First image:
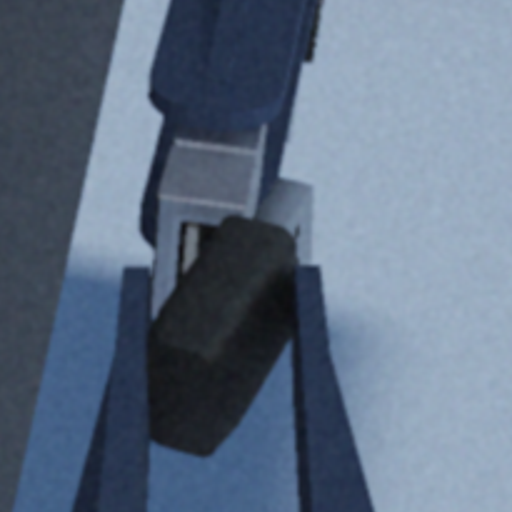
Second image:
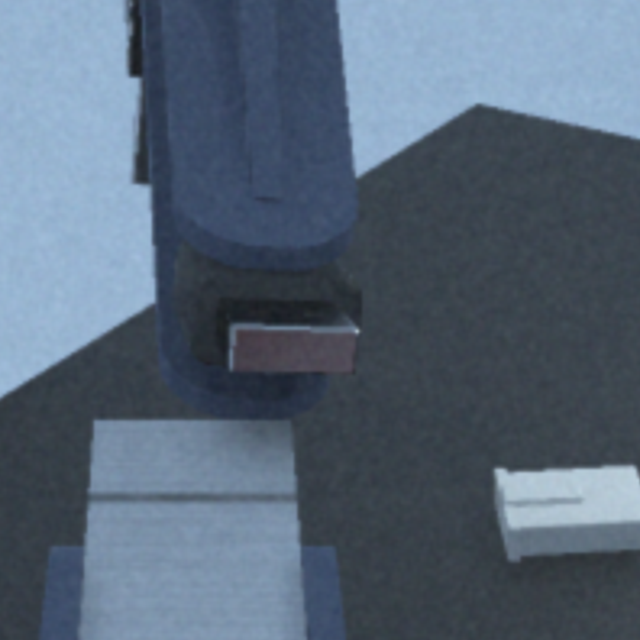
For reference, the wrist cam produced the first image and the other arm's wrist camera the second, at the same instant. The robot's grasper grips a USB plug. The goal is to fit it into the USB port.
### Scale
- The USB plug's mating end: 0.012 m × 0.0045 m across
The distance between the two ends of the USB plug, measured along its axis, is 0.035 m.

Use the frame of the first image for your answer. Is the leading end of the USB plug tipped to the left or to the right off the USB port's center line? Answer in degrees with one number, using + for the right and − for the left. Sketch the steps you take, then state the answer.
Leading end at x=296, y=219
30 mm back along its center line: x=198, y=370
If it were straight, that would be at x=274, y=365
The difference has a component of 74.0 px to the left
At about 9.22 px/mm, that's 74.0 / 9.22 = 8.0 mm
Its back end leans asin(8.0 / 30) = 15° that way, so its leading end points to the right
Final answer: 15
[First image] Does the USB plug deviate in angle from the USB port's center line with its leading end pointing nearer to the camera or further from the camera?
Nearer
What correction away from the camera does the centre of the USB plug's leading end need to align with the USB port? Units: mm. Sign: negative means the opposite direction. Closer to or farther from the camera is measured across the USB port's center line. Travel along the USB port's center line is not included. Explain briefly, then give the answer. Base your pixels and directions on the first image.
The first image: leading end at x=296, y=219, USB port at x=196, y=263
The second image: leading end at x=294, y=350, USB port at x=192, y=466
Let g be the gap along the axis, d the offset away from the first image's camera, and s the offset to the right in the first image
s ≈ 11.2 mm
In the first image it looks -8.0 mm out along the axis: 0.56 g + 0.83 d - 0.04 s = -8.0
In the second image it looks 9.5 mm across the axis (right is positive): -1.0 d - 0.07 s = 9.5
Solving: g = 1.8 mm, d = -10.3 mm
Final answer: 10.3
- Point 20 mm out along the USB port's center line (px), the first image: x=174, y=357
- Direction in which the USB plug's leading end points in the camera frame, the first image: [0.39, -0.55, 0.74]
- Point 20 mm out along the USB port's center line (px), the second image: x=192, y=361
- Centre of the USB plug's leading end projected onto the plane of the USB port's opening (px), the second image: x=294, y=359
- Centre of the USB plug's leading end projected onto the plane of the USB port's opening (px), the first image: x=297, y=212
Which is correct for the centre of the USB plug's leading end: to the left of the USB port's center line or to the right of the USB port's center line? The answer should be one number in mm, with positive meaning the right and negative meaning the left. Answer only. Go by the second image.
10.0
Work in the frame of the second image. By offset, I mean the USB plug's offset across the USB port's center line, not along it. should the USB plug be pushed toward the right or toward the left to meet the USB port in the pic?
toward the left
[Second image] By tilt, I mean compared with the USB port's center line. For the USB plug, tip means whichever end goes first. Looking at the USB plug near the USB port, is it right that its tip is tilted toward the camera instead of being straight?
Yes
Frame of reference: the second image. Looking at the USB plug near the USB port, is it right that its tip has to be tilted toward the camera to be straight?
No
